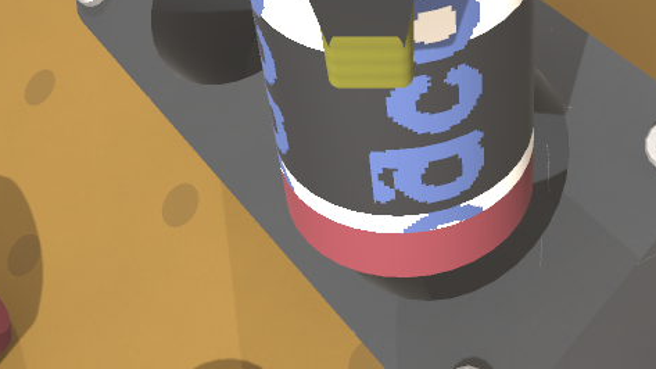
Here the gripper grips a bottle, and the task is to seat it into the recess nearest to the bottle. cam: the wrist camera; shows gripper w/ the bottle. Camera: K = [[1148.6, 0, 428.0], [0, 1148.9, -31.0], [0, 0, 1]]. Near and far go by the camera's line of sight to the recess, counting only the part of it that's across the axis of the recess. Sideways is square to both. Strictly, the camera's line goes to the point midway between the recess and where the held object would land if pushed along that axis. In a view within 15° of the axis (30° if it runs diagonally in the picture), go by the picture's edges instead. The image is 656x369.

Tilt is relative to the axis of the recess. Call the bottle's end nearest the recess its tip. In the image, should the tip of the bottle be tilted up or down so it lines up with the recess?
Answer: up
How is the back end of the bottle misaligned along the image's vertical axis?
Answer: Tilted up
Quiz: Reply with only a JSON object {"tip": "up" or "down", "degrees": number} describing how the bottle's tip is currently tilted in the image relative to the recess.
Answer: {"tip": "down", "degrees": 32}
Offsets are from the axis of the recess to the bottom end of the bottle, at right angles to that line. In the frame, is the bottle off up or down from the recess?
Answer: down
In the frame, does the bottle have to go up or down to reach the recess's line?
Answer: It has to go up in the frame.
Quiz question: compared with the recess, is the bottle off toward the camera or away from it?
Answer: Toward it
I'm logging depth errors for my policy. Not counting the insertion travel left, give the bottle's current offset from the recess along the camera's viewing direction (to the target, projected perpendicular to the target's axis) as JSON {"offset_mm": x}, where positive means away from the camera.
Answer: {"offset_mm": -4.2}
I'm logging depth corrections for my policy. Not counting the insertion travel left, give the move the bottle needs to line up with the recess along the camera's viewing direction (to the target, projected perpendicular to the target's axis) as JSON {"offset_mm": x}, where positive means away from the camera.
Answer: {"offset_mm": 4.2}
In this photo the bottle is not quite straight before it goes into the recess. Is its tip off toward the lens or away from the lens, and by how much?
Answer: Away from the lens, 2°
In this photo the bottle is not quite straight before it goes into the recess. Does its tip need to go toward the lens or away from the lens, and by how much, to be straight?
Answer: Toward the lens, 2°
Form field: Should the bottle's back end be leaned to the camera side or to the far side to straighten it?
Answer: The back end should be leaned 2° to the far side.
